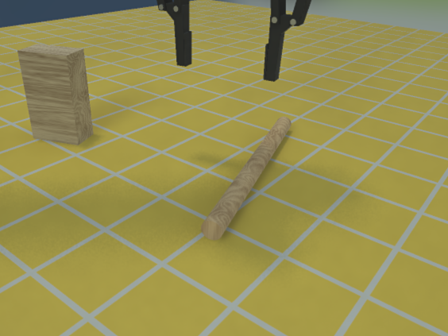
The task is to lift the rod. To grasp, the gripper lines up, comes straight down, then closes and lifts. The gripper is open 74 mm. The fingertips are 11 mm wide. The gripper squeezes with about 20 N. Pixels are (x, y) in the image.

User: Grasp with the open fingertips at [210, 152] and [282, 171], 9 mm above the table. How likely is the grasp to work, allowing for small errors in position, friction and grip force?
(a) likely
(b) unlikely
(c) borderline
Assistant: c
